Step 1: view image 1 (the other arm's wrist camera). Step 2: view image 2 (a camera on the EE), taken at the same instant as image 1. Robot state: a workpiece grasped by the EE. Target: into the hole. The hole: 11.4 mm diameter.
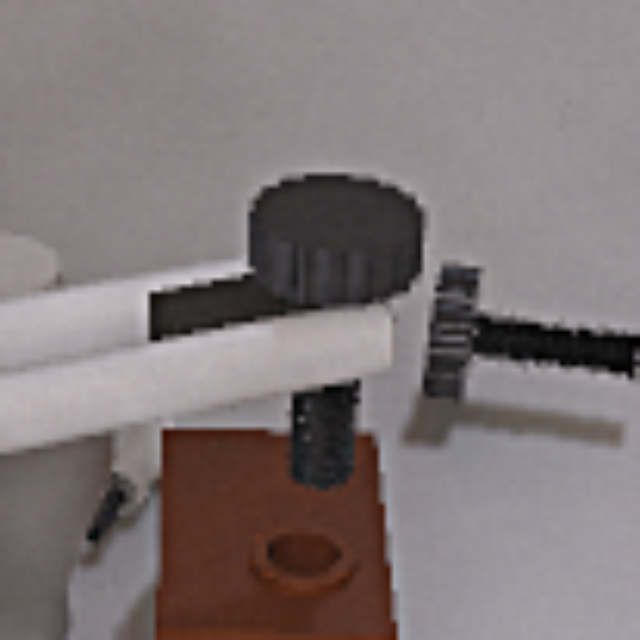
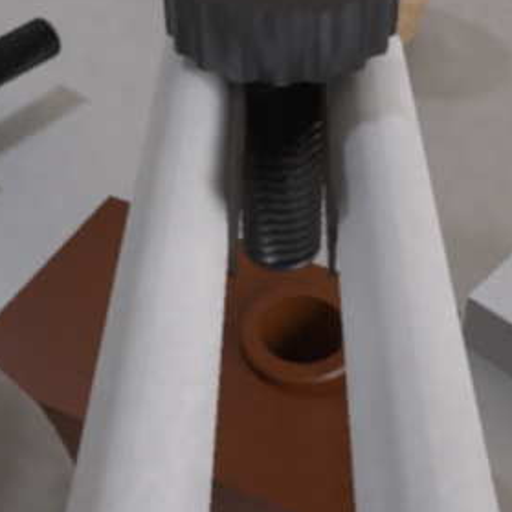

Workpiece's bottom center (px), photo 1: [319, 472]
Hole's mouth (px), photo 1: [303, 552]
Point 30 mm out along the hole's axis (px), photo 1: [315, 369]
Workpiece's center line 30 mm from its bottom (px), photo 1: [333, 279]
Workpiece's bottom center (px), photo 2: [281, 245]
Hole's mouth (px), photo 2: [302, 328]
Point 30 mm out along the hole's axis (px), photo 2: [306, 142]
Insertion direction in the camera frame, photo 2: [0.00, 0.82, 0.57]
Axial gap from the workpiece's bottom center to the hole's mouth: 1.13 cm
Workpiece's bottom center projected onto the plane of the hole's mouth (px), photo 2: [281, 308]
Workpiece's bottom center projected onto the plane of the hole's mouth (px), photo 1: [315, 538]
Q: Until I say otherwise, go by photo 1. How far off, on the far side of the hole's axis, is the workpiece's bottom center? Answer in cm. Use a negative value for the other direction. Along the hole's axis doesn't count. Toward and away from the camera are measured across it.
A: 0.40
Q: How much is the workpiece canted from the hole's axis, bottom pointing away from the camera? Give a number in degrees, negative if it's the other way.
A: 0
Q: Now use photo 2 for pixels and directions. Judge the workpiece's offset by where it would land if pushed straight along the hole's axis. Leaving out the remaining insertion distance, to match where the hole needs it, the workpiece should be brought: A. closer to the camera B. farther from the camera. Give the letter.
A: A
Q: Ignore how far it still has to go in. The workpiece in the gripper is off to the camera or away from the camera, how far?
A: Away from the camera, 3.4 mm.
